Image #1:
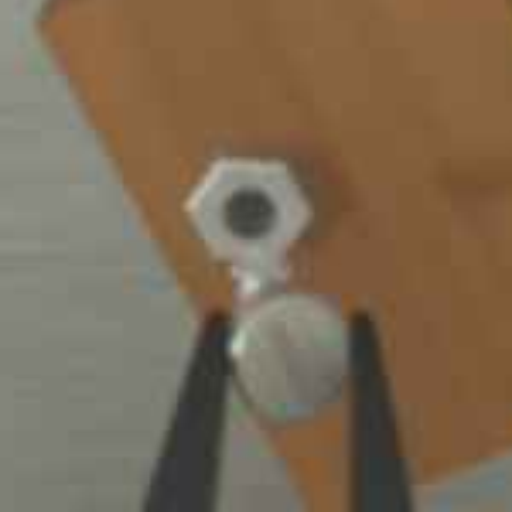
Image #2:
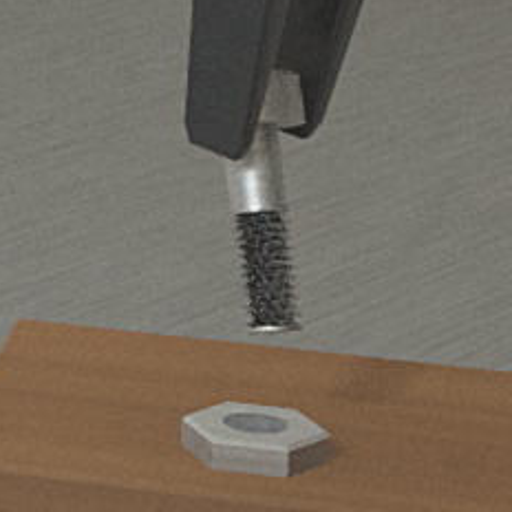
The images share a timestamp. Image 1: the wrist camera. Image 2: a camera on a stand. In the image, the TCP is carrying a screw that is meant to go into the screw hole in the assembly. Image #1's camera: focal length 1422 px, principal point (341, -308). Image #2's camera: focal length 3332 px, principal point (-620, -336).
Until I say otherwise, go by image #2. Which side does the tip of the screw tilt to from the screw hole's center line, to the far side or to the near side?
near side
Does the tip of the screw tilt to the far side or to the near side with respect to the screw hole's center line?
near side
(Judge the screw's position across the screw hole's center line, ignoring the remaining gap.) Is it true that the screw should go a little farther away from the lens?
No
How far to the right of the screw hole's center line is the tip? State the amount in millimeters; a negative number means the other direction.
1.3
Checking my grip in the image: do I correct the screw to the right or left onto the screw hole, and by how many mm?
Left, 1.3 mm
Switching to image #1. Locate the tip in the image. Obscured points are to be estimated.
(260, 270)
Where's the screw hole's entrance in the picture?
(249, 214)
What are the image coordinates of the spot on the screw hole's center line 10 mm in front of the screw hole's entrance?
(241, 279)
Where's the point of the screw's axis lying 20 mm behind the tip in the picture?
(290, 352)
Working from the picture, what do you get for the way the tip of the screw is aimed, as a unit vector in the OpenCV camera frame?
[-0.17, 0.08, 0.98]
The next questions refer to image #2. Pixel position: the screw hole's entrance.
(256, 423)
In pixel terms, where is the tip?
(275, 332)
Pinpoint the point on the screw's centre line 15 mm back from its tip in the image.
(252, 155)
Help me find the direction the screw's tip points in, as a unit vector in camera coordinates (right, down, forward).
[0.07, 0.97, -0.24]
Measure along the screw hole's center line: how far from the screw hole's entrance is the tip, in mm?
7.8 mm
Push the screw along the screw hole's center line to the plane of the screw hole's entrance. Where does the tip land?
(271, 420)
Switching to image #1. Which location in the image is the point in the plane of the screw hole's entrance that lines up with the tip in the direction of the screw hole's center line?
(265, 220)
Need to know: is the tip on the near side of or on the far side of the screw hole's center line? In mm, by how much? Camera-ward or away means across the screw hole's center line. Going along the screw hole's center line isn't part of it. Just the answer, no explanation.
far side, 0.4 mm
